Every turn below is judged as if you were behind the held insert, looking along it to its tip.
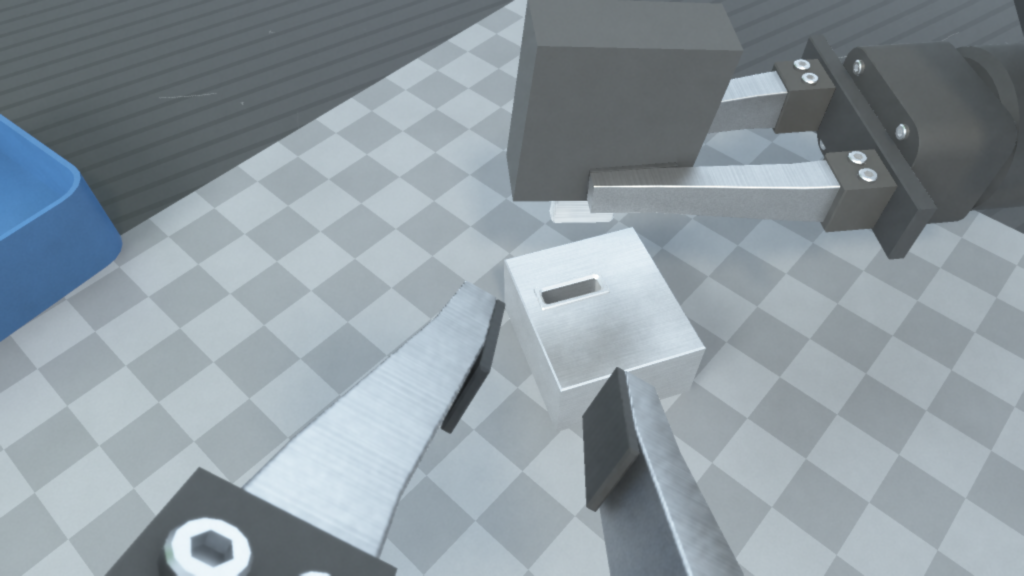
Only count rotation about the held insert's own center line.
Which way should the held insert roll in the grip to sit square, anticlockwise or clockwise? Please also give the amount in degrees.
0°
